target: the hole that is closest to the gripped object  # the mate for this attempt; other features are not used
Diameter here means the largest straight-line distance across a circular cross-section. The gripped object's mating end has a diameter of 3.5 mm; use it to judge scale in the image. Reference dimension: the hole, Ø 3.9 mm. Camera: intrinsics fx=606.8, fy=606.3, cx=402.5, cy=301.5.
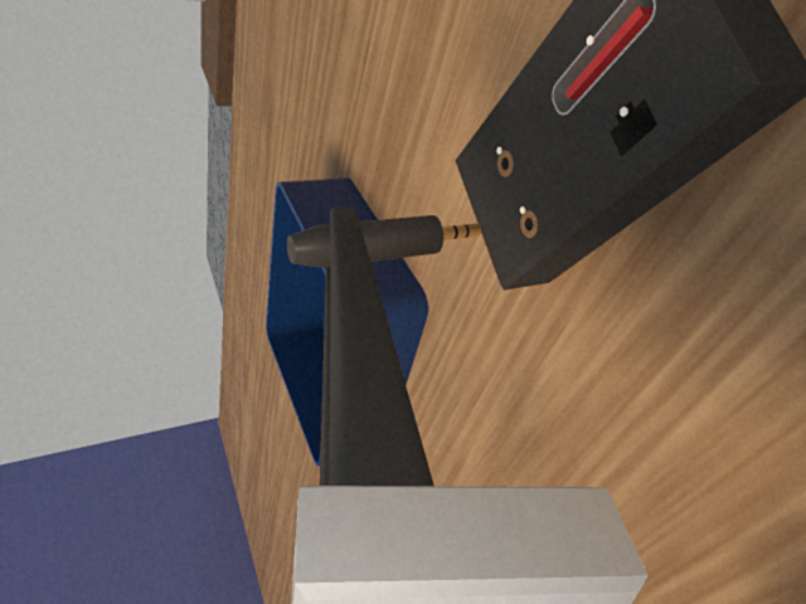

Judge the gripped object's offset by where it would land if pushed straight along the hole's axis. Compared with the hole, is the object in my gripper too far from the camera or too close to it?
It's too close to the camera.
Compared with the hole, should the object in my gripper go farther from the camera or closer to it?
It should go farther from the camera.
